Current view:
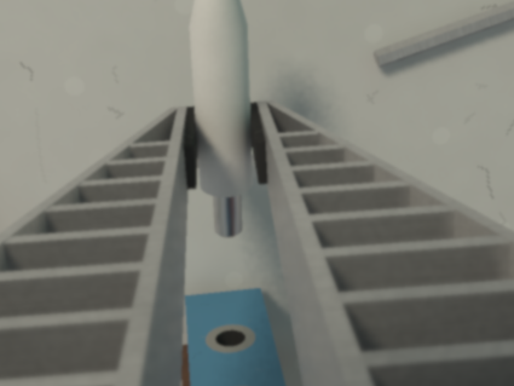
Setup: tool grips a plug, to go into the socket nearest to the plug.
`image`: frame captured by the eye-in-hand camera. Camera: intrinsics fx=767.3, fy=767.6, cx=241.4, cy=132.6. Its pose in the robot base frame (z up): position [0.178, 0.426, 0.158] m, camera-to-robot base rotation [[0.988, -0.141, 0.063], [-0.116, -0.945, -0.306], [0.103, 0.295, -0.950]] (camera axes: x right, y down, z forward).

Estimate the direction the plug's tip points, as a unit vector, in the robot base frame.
[-0.07, -0.99, -0.15]
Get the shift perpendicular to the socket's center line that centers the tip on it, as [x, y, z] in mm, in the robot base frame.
[-1.2, 0.1, 1.4]
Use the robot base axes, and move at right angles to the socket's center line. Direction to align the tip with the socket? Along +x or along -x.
-x
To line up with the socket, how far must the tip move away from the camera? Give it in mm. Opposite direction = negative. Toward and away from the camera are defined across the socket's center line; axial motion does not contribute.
-1
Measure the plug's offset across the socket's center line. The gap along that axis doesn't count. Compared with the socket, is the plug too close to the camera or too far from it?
Too far
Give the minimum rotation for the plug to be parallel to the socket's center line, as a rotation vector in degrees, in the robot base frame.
[-8, 0, 1]
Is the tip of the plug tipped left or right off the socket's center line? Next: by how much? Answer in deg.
Left, 1°
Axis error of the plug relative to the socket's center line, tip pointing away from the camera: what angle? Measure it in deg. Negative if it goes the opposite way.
+8
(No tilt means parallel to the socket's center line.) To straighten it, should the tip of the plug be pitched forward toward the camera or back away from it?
The tip should be pitched forward toward the camera.
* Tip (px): (228, 232)
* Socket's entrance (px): (230, 338)
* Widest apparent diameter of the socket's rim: 30 px
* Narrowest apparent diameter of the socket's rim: 17 px
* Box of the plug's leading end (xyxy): [218, 227, 238, 238]
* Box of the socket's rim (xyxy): [215, 329, 245, 347]
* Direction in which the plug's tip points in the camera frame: [0.03, 0.90, 0.44]
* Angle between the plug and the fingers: 82°
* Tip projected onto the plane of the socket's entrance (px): (235, 334)
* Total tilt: 8°
